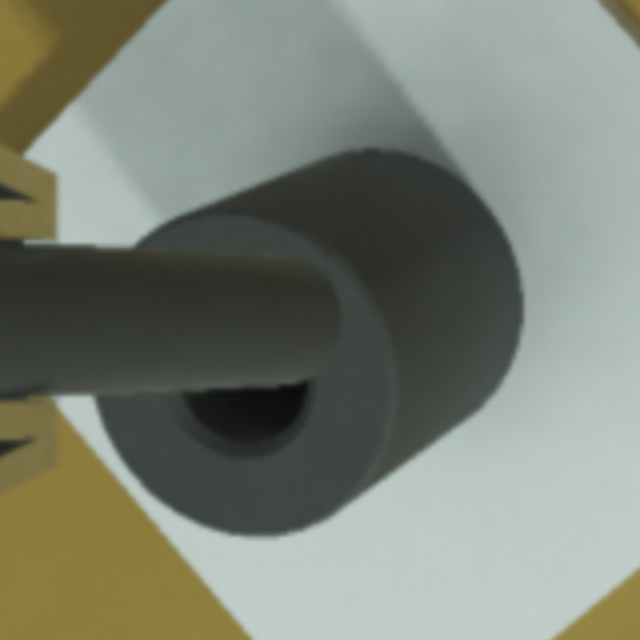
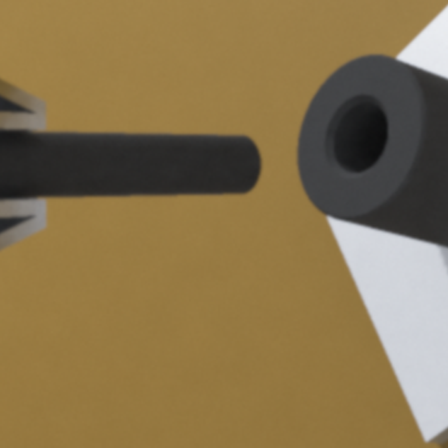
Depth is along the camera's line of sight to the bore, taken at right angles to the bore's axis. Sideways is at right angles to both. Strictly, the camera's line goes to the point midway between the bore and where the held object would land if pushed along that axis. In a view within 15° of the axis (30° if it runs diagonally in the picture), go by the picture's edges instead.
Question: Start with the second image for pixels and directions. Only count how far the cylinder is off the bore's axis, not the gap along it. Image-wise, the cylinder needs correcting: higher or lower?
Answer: Higher

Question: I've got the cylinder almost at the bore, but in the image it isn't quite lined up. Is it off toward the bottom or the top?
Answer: bottom

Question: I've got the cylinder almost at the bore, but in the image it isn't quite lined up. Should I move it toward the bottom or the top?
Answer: top

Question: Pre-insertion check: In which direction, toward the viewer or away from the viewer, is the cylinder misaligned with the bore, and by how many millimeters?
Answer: Away from the viewer, 6.8 mm

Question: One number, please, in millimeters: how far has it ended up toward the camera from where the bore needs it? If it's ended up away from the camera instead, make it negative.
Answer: -6.8 mm

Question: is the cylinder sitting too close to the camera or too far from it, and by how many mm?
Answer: too far from the camera, 6.8 mm

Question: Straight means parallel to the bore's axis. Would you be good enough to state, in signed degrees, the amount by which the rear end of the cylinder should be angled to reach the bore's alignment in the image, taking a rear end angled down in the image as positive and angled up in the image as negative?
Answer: -12°
